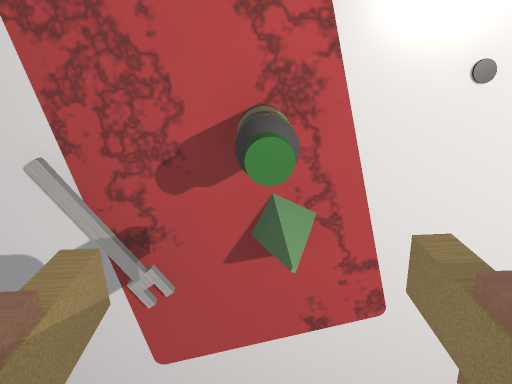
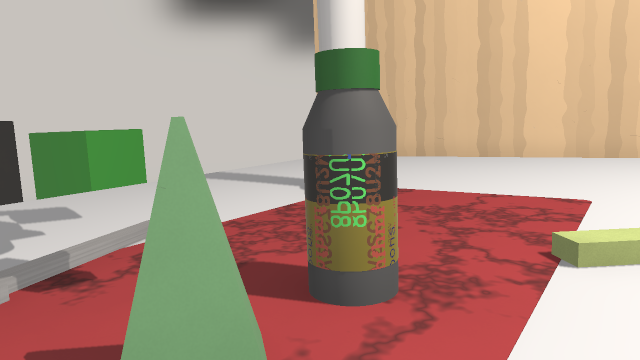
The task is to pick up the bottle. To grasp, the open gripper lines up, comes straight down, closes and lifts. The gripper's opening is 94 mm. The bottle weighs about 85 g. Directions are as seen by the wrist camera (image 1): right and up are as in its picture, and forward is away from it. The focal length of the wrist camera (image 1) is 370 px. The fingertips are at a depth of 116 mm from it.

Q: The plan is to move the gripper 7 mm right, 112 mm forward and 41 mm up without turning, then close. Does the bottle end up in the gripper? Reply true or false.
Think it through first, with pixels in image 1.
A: Open fingertips: (190, 166) and (343, 160)
Their height above the table: 81 mm
Way in: clear.
The fingers overlap it by 24 mm from their tips.
Width at the pads: 31 mm
Once gripped, the pads press on it about 25° from head-on.
Weight: about 85 g
Center of mass: (265, 141), 6 mm horizontally from the middle of where it's gripped
The pads can hold that.
Answer: true

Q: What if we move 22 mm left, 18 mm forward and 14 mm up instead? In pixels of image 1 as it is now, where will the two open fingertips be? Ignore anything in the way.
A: (66, 223) and (325, 213)

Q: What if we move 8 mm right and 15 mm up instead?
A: (133, 226) and (432, 214)
